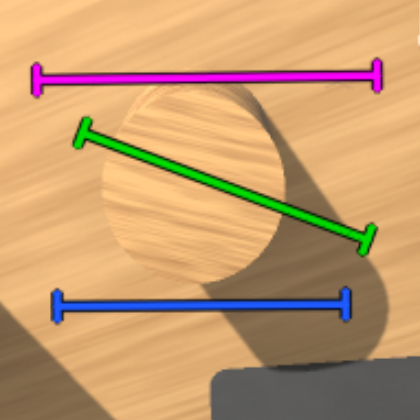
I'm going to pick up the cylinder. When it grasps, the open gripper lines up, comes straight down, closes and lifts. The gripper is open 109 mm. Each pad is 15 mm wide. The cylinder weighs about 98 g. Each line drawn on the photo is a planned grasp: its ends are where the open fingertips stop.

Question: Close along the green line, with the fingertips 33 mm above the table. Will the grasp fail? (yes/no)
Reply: no
